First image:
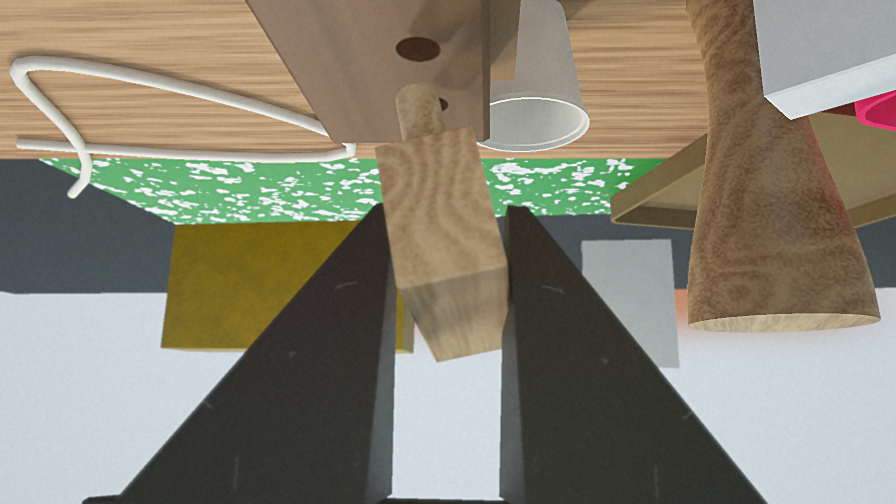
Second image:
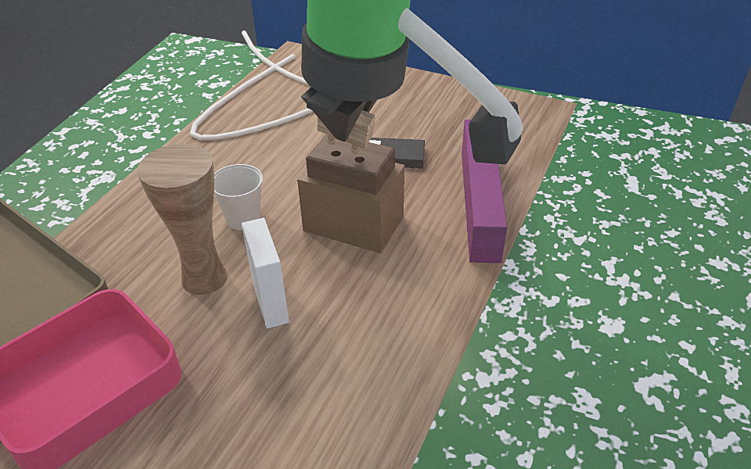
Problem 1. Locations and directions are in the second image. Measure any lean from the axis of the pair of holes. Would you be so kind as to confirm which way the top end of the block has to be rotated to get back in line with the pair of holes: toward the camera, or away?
Away
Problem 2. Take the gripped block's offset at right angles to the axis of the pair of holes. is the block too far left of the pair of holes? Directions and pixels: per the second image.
yes
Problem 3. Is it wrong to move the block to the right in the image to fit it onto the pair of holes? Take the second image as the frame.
No
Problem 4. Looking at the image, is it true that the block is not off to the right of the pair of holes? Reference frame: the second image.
Yes
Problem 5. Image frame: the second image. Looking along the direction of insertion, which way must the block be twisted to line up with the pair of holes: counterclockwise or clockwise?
clockwise
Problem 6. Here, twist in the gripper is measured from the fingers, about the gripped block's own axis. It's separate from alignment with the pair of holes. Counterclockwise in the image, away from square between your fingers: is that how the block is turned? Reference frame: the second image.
Yes
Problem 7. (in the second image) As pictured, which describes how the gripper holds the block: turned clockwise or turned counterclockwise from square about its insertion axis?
It's held turned counterclockwise from square.
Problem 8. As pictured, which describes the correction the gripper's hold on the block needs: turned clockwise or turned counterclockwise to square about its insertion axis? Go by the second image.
It needs to be turned clockwise.
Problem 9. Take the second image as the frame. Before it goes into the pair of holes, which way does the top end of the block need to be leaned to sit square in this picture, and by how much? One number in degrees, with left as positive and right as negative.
5°
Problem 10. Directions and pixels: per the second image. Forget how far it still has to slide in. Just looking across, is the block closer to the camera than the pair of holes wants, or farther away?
farther away
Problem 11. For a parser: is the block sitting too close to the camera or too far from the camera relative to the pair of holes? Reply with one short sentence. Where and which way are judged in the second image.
It is too far from the camera.
